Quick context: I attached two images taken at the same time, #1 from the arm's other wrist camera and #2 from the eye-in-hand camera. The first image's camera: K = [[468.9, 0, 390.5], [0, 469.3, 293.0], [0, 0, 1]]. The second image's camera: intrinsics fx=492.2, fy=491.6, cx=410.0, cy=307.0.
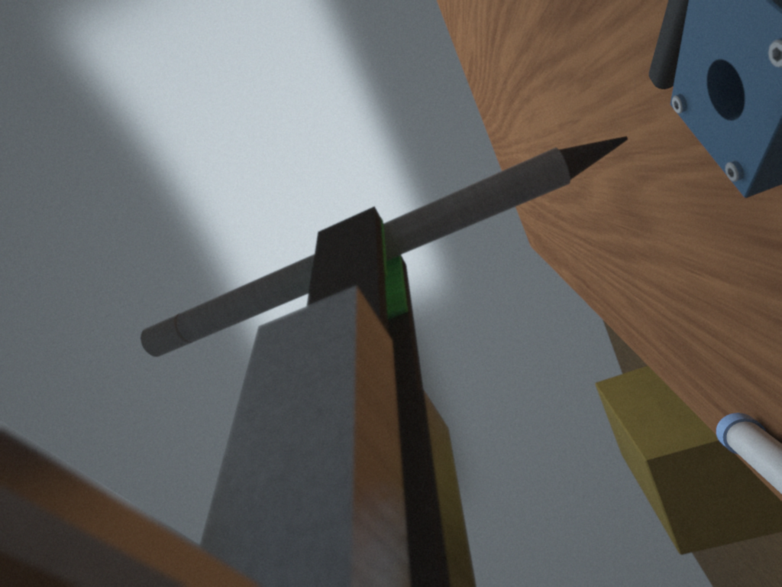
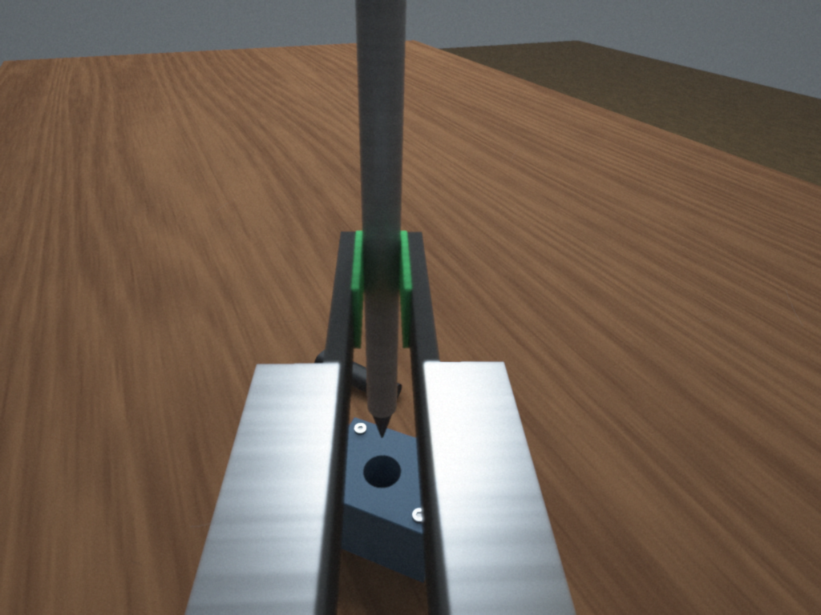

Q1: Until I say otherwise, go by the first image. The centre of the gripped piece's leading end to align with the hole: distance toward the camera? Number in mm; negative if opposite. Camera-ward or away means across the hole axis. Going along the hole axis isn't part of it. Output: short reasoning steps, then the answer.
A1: The first image: leading end at (627, 138), hole at (724, 90)
The second image: leading end at (382, 436), hole at (382, 471)
Let g be the gap along the axis, d the offset away from the first image's camera, and s the offset downward in the first image
s ≈ 1.1 mm
In the first image it looks 20.2 mm out along the axis: 0.89 g + 0.45 d = 20.2
In the second image it looks 0.0 mm across the axis (right is positive): -0.48 d - 0.87 s = 0.0
Solving: g = 23.7 mm, d = -2.0 mm
=> -2.0

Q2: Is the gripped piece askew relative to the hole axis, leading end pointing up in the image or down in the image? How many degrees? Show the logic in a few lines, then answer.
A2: Leading end at (627, 138)
50 mm back along its center line: (435, 220)
If it were straight, that would be at (434, 220)
The difference has a component of 0.3 px down in the image
At about 3.8 px/mm, that's 0.3 / 3.8 = 0.1 mm
Its rear end leans asin(0.1 / 50) = 0° that way
=> 0 deg

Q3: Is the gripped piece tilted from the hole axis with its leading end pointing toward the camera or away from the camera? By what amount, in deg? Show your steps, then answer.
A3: If it were straight, the gripped piece would be seen about 72° from end-on
It's seen about 72° from end-on
Its rear end leans 72 - 72 = 0°
=> 0 deg

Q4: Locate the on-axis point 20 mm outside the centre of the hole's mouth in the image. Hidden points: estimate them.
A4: (637, 128)

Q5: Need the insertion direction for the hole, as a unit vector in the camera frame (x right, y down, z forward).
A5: [0.91, -0.36, -0.22]

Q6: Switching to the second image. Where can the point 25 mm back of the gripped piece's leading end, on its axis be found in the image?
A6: (382, 386)

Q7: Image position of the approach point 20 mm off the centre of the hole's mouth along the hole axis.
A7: (382, 437)

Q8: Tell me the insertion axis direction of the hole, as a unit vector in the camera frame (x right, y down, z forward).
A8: [-0.03, 0.80, 0.60]

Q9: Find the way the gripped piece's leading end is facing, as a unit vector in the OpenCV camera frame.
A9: [-0.03, 0.80, 0.60]

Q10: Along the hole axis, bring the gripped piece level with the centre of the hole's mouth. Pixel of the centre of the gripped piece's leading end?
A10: (382, 476)

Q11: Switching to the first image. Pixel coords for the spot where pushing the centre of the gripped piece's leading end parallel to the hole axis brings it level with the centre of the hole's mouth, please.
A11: (731, 93)
